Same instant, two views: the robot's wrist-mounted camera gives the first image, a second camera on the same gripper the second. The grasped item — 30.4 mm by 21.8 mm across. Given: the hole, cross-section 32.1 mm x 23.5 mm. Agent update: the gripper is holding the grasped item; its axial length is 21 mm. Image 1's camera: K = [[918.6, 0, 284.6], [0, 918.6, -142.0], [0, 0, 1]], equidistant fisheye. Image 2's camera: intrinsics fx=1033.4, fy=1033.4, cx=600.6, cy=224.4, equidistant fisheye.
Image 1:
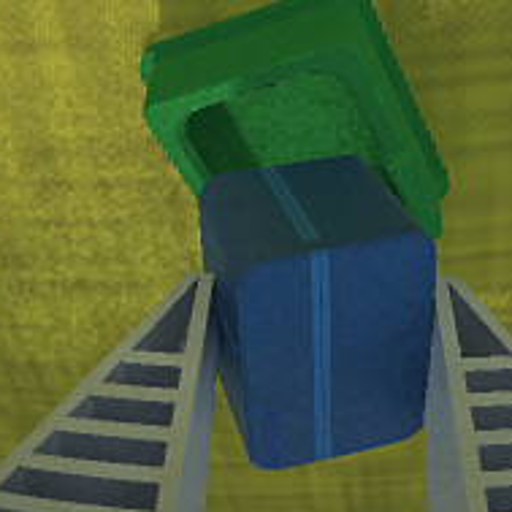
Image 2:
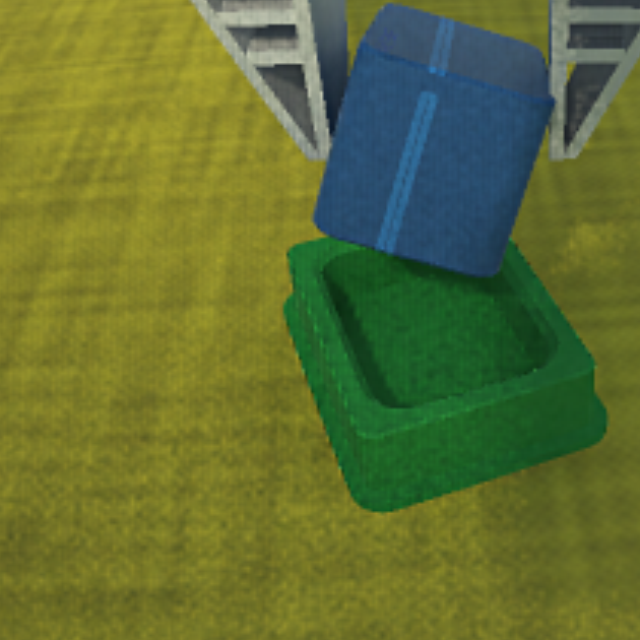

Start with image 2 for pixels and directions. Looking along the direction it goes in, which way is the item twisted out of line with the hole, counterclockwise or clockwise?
It's twisted 23° clockwise out of line.
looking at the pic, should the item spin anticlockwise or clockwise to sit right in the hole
anticlockwise
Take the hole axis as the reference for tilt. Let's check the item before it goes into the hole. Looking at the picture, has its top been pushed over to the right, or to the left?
Right
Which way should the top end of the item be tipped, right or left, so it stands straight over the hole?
It should be tipped left.
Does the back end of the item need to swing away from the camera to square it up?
No
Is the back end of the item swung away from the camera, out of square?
Yes
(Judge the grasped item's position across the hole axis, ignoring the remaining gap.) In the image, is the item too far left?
Yes
